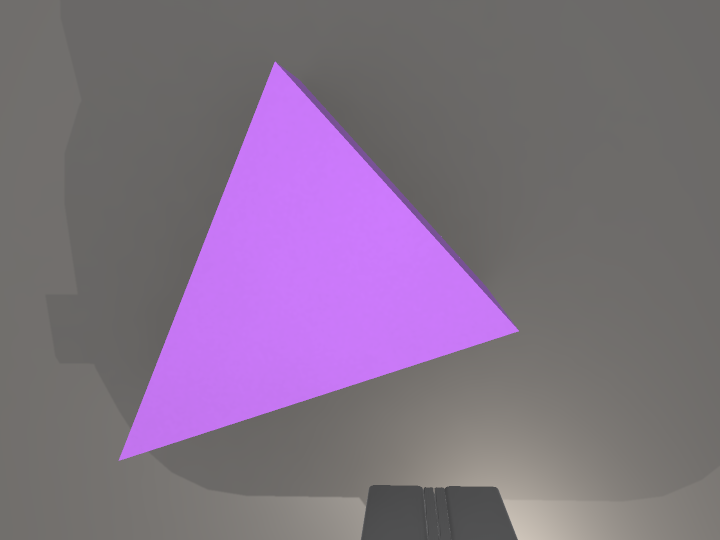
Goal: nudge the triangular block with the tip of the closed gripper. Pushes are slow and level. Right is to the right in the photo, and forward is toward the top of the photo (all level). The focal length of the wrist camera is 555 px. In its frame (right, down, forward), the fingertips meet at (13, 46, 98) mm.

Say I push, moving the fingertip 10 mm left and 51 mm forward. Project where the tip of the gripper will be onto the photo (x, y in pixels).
(378, 241)

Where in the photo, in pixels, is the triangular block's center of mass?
(309, 275)

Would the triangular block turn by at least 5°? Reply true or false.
true
